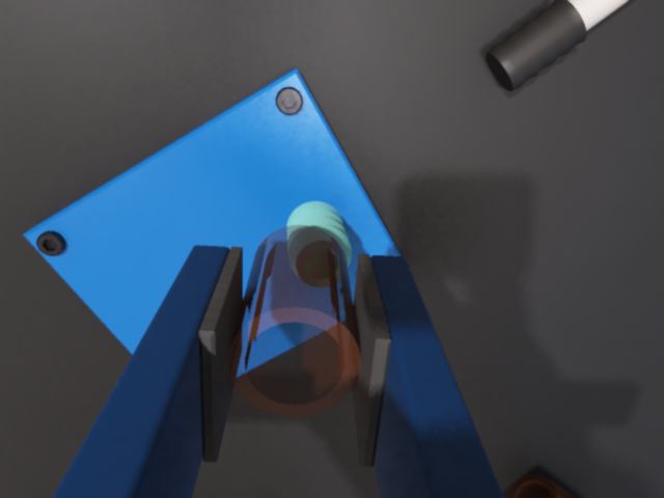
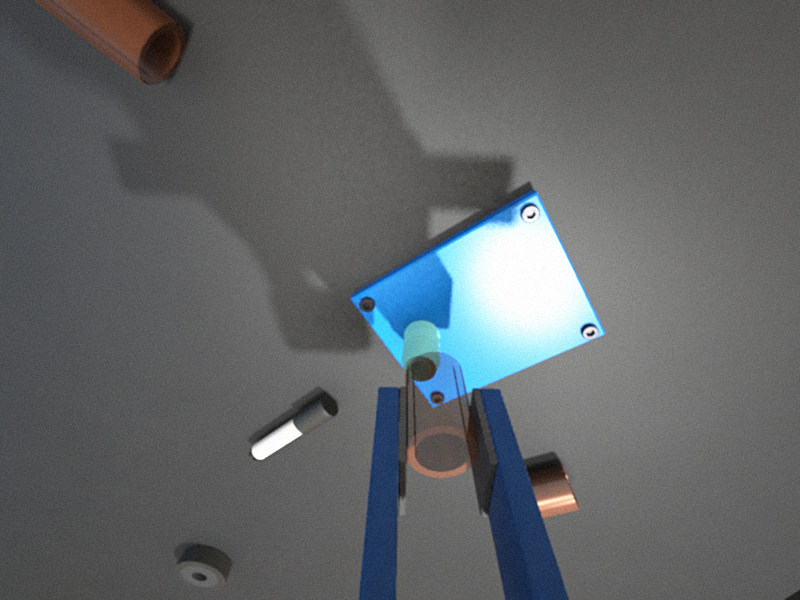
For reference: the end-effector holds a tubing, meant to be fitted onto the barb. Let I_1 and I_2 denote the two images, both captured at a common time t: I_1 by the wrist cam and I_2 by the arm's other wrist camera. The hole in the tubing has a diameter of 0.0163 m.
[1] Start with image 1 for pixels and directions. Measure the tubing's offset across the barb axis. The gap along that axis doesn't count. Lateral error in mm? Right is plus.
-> -5.1 mm
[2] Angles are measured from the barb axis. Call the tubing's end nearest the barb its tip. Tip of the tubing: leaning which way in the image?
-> Right
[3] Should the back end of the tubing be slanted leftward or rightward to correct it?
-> It should be slanted rightward.
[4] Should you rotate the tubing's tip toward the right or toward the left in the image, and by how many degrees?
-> Toward the left, 3°
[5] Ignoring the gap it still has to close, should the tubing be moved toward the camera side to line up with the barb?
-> No
